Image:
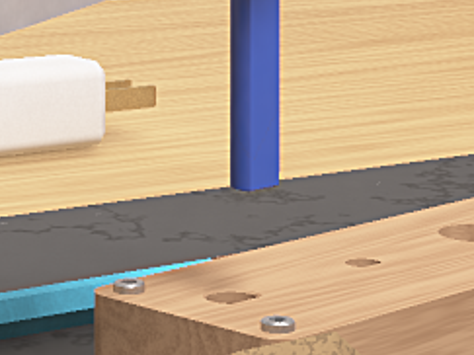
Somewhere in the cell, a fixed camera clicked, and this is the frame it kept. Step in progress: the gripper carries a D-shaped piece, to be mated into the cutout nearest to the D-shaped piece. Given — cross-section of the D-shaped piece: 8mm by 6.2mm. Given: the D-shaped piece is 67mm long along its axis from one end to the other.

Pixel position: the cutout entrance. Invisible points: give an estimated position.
(232, 296)
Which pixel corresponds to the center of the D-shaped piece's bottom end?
(255, 187)
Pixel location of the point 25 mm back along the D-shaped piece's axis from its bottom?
(255, 34)
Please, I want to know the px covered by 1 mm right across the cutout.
6.1
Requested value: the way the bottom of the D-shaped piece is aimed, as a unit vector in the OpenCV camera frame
[0.03, 0.98, 0.20]
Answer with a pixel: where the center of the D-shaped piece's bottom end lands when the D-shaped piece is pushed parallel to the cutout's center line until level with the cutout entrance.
(253, 302)
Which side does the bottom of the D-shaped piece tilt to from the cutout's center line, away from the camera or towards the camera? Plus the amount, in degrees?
Away, 1 degree
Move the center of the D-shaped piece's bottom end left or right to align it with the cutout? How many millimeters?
Left, 3.4 mm
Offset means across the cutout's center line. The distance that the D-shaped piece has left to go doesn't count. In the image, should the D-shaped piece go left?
Yes
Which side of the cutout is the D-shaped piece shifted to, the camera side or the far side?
The camera side, 4.0 mm.
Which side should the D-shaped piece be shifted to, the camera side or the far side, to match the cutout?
The far side, 4.0 mm.
